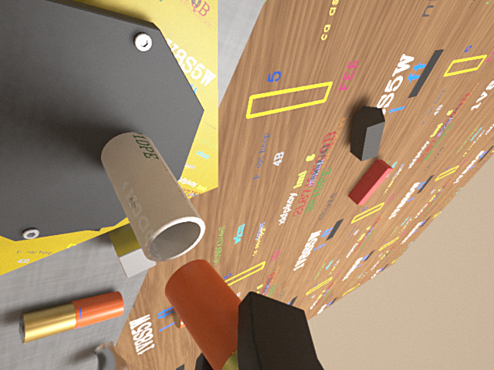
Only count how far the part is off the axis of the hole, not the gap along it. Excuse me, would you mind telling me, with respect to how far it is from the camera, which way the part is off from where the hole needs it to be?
Too far from the camera

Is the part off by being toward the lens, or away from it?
Away from the lens, 11.3 mm.

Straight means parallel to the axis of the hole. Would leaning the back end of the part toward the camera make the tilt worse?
Yes

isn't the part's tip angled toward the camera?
no

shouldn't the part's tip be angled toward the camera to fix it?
yes

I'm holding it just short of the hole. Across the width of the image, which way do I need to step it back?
To the right.

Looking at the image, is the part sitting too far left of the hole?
Yes

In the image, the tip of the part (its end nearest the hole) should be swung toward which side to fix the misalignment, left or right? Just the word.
right
